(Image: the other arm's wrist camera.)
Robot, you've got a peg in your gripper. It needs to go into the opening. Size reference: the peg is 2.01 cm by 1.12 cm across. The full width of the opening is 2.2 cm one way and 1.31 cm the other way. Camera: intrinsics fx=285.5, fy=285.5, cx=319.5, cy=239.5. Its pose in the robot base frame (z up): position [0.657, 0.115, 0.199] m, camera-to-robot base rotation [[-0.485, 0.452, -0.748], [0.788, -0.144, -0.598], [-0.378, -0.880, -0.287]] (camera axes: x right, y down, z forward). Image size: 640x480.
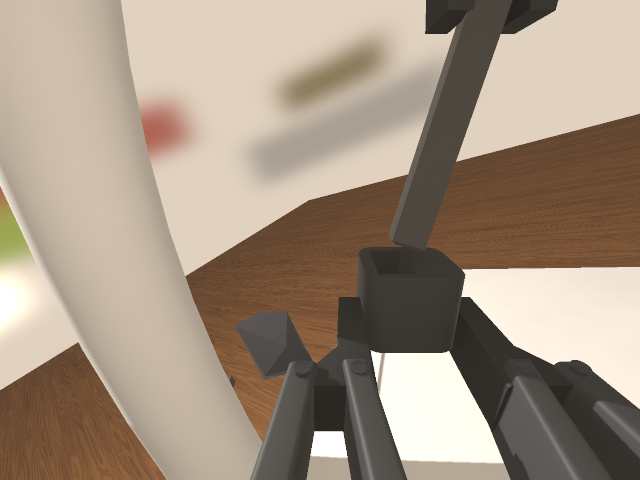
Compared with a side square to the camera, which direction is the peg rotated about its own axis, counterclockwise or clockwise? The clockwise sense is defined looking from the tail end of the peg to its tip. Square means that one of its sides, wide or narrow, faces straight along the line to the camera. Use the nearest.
counterclockwise

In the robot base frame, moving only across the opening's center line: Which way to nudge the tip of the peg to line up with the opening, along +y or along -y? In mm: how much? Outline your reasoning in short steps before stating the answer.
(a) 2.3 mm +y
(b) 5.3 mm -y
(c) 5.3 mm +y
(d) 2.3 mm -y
Move right ≈ -4.1 mm, along [-0.23, 0.90, -0.37]
Move to the far side ≈ -4.9 mm, along [-0.96, -0.28, -0.09]
y: -4.1 × 0.9 + -4.9 × -0.28 = -2.3 mm
Answer: d

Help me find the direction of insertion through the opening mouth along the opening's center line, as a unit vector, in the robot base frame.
[0.18, -0.33, -0.93]

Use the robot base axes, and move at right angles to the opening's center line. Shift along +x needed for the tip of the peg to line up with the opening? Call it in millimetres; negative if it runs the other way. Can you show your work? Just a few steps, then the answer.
Move right ≈ -4.1 mm, along [-0.23, 0.90, -0.37]
Move to the far side ≈ -4.9 mm, along [-0.96, -0.28, -0.09]
x: -4.1 × -0.23 + -4.9 × -0.96 = 5.6 mm
Answer: +5.6

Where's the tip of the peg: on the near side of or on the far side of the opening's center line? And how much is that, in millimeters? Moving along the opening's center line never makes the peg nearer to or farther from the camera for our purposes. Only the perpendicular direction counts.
far side, 4.9 mm

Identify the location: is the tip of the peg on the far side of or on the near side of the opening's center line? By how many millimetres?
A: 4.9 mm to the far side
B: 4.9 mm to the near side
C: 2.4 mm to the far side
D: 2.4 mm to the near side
A

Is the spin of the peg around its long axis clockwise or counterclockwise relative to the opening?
clockwise

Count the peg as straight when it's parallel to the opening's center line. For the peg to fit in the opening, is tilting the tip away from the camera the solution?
Yes

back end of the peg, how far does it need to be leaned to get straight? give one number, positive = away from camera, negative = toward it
-13°

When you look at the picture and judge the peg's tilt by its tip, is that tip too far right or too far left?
The tip is too far left.
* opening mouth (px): (391, 261)
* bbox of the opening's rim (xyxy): [368, 250, 418, 274]
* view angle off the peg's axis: 84 degrees
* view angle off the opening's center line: 67 degrees
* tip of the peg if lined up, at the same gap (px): (392, 247)
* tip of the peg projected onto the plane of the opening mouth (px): (402, 257)
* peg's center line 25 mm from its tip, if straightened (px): (410, 176)
